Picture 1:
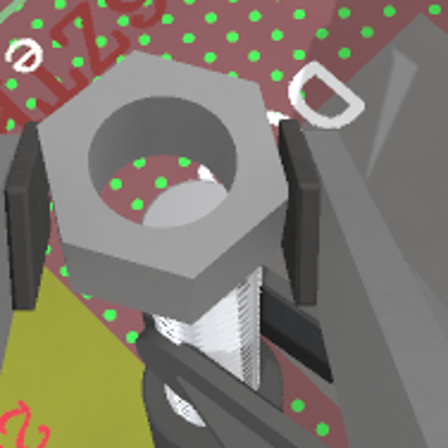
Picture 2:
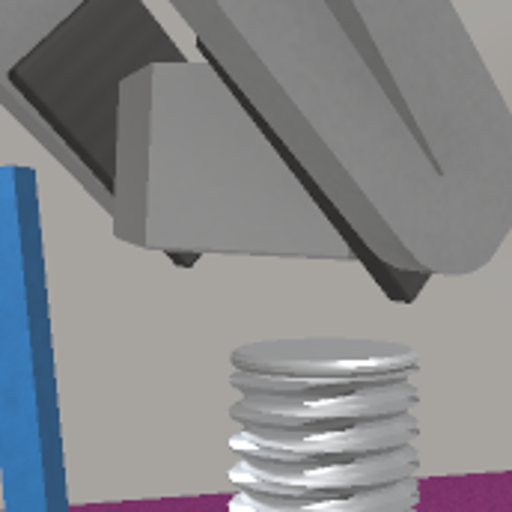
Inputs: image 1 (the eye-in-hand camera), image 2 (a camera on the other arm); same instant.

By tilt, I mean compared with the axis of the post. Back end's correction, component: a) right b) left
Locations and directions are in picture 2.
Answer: b
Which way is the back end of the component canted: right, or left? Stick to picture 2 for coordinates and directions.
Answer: It's canted right.
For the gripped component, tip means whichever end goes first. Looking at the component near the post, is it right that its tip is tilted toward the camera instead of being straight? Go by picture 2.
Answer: No
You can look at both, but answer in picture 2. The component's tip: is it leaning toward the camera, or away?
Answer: away
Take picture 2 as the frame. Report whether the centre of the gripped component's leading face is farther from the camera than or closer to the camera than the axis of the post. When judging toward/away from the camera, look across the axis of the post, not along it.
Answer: farther
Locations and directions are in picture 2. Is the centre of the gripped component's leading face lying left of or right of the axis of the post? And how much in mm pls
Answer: 3.6 mm left
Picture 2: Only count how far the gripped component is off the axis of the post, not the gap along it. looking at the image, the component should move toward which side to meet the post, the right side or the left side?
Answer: the right side
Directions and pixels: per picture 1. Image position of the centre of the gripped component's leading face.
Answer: (164, 215)
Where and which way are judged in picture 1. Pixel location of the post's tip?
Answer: (198, 232)
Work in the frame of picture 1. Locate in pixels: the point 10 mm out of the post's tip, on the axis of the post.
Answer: (195, 196)
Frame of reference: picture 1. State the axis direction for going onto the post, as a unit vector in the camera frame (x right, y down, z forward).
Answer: [0.02, 0.36, 0.93]
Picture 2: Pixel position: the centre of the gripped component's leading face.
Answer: (280, 246)
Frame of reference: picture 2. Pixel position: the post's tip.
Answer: (324, 348)
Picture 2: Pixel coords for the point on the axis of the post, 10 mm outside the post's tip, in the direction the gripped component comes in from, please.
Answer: (324, 226)
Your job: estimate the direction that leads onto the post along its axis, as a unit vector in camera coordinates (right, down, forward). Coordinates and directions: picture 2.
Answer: [0.00, 1.00, -0.03]
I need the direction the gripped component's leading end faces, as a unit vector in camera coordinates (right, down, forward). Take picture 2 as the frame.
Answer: [-0.04, 1.00, 0.00]
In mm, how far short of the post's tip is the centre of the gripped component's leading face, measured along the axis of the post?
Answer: 8.3 mm
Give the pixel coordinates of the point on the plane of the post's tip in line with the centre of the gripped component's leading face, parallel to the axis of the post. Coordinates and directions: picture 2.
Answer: (280, 345)
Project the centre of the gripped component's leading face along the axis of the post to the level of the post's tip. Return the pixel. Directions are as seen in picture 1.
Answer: (168, 244)
